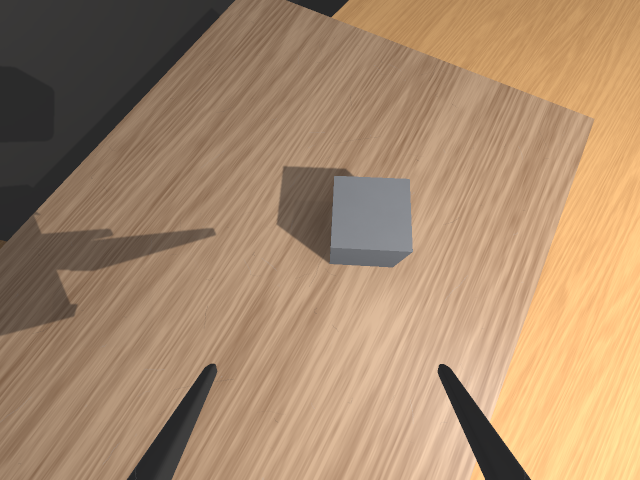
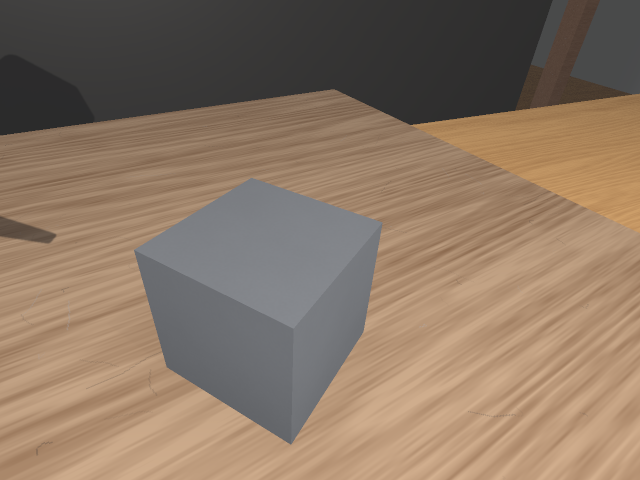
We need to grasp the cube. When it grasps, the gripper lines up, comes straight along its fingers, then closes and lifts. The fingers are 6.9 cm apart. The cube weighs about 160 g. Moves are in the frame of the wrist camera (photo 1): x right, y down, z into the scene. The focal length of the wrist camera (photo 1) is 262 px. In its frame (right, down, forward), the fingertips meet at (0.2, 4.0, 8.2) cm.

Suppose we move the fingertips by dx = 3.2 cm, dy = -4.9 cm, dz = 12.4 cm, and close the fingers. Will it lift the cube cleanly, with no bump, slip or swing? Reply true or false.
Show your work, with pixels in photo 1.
Open fingertips: (318, 228) and (407, 228)
Their height above the table: 3.6 cm
Way in: clear.
The fingers overlap it by 2.8 cm from their tips.
Width at the pads: 5.7 cm
Once gripped, the pads press on it about 5° from head-on.
Weight: about 160 g
Center of mass: (365, 225)
The pads can hold that.
Answer: true

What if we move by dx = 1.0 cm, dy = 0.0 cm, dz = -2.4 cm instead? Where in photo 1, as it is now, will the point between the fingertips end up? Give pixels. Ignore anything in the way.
(372, 423)

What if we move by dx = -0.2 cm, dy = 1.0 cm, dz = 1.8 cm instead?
(319, 372)

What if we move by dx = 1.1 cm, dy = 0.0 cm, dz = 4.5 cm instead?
(346, 322)

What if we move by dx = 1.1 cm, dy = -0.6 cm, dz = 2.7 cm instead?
(352, 322)

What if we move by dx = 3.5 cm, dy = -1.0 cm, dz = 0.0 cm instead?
(437, 337)

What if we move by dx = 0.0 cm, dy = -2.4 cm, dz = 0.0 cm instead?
(326, 290)

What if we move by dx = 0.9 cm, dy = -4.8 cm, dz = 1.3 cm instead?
(349, 217)

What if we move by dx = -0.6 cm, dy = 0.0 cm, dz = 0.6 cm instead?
(309, 359)
